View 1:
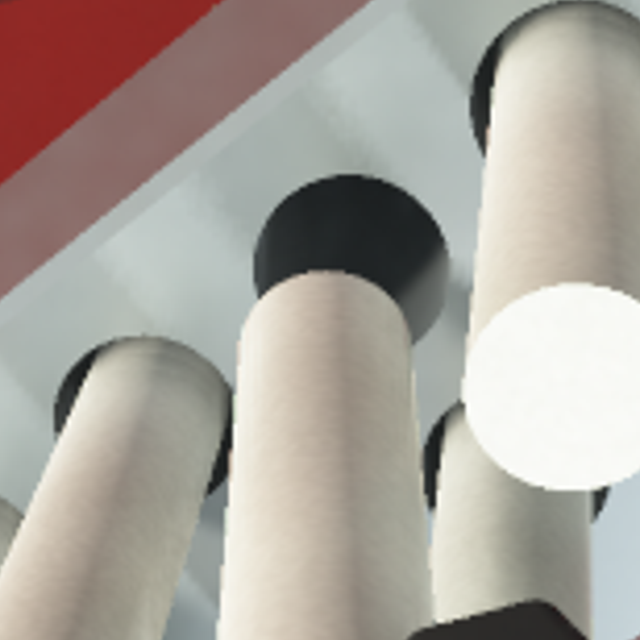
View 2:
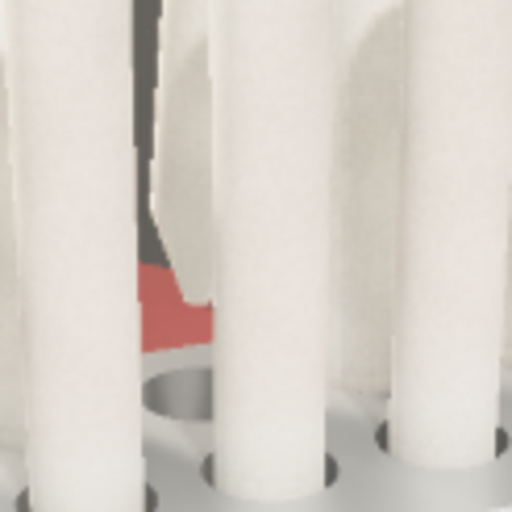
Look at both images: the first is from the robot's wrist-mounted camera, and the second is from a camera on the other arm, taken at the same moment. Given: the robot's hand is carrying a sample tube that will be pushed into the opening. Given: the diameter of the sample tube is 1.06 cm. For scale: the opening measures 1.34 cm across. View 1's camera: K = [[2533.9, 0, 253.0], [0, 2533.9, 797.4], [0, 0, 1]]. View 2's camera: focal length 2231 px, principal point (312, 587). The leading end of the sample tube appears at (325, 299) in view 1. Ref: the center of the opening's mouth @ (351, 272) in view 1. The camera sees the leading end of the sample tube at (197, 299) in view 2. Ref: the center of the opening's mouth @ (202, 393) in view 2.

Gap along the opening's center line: 10 mm
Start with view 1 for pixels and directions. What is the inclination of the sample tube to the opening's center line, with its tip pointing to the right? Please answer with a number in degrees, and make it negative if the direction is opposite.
-5
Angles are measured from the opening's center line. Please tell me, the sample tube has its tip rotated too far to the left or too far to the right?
Too far to the left.
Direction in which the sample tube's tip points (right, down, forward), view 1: [0.02, -0.52, 0.85]
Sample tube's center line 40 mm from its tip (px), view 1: (326, 577)
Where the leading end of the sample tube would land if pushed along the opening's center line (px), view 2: (198, 386)
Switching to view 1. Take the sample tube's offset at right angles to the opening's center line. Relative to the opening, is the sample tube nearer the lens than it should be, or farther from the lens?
Nearer
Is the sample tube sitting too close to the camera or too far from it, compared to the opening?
Too close
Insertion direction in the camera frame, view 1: [0.11, -0.51, 0.85]
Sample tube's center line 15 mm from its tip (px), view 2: (207, 158)
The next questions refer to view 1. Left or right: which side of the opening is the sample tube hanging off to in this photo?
left
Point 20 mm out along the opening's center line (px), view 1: (326, 382)
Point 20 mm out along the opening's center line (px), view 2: (200, 207)
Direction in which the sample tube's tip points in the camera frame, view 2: [-0.09, 0.85, 0.52]
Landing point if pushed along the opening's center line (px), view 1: (337, 249)
